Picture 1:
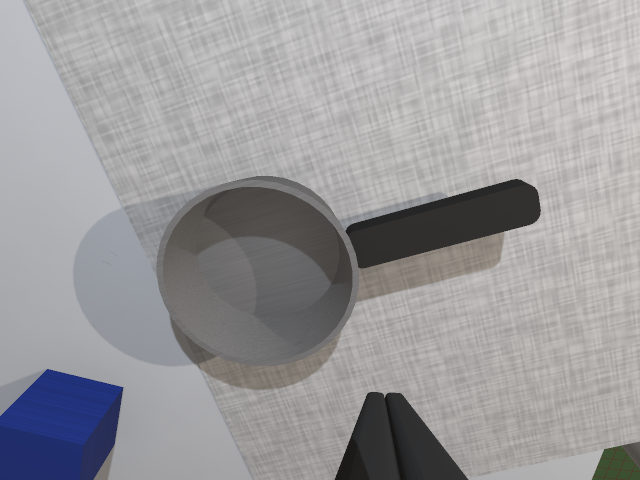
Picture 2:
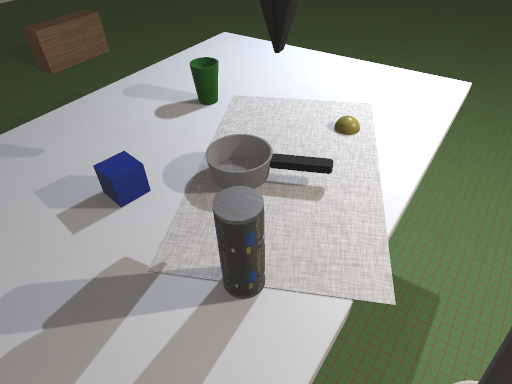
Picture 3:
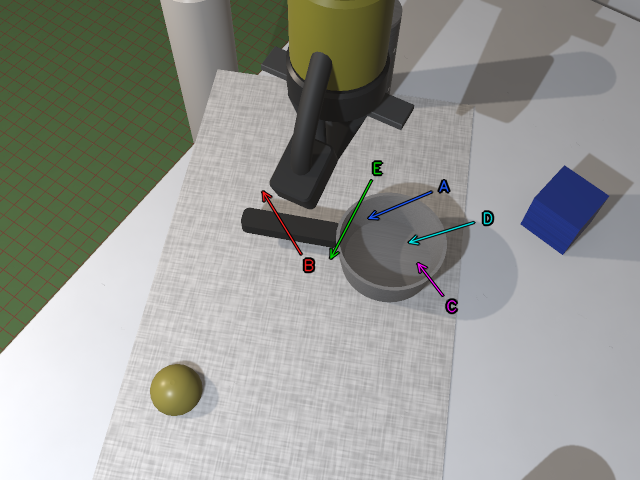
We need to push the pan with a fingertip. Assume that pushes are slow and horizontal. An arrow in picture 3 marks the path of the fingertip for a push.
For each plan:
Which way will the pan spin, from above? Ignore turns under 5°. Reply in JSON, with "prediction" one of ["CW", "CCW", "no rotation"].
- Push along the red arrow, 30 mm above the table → {"prediction": "CW"}
